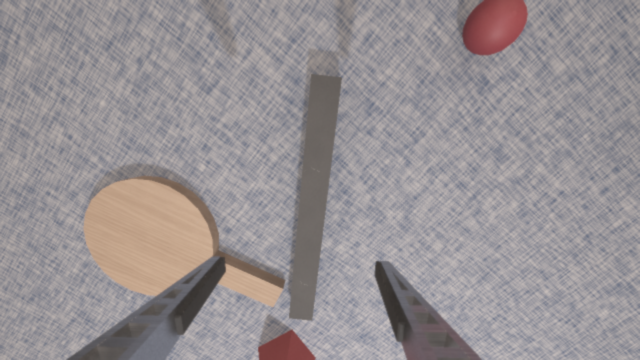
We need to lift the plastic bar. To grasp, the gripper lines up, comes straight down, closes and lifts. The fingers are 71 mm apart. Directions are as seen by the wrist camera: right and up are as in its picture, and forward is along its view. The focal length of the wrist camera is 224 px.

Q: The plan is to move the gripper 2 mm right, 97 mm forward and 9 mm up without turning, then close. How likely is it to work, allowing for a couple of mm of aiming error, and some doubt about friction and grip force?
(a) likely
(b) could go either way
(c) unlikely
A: b

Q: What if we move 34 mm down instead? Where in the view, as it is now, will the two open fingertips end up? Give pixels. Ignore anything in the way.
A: (226, 334) and (375, 339)

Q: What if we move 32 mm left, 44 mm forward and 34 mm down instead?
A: (206, 289) and (311, 292)

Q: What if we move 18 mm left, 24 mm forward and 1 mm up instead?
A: (211, 246) and (332, 249)

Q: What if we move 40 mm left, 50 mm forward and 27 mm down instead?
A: (198, 275) and (299, 278)
